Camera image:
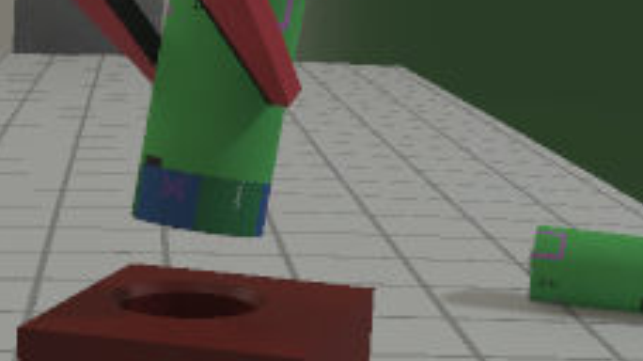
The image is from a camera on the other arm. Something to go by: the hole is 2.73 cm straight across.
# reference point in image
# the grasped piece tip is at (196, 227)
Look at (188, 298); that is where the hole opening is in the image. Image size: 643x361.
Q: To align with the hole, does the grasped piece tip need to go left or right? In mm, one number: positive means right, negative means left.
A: -1.1
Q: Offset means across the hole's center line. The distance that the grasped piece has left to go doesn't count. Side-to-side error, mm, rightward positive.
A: 1.1 mm
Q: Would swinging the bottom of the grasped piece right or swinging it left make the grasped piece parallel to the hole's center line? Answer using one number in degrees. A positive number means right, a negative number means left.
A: 7.1
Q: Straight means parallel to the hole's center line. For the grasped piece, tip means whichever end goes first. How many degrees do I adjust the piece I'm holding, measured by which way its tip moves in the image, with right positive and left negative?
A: 7.1°
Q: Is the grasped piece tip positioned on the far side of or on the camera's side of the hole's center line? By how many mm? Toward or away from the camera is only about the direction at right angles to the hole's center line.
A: Hard to tell from this view: probably between 10.0 mm to the camera's side and 0.0 mm. A closer look or another angle would help.
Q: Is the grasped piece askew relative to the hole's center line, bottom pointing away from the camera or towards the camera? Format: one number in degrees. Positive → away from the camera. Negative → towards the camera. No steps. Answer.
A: -6.8
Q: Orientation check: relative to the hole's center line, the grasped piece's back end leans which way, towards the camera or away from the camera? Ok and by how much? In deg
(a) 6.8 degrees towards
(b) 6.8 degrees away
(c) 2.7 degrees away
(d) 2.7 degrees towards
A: b
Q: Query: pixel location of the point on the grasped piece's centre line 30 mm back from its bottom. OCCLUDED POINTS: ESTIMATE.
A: (223, 74)
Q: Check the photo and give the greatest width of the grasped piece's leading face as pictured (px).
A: 132 px
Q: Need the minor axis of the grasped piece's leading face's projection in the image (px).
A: 10 px
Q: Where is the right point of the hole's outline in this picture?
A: (256, 300)
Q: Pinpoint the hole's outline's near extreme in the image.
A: (187, 315)
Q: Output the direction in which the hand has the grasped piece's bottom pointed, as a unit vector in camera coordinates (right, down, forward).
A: [-0.19, 0.96, 0.21]
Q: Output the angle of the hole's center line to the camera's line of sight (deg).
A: 76.1 degrees
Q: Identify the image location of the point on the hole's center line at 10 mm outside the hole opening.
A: (190, 248)
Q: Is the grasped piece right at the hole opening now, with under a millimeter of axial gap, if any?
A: No
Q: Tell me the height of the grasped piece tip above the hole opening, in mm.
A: 14.7 mm
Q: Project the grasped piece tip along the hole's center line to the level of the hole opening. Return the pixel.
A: (193, 300)
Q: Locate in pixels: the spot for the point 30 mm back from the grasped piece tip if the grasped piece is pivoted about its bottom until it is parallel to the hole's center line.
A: (204, 73)
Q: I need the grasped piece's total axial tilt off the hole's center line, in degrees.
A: 9.9 degrees
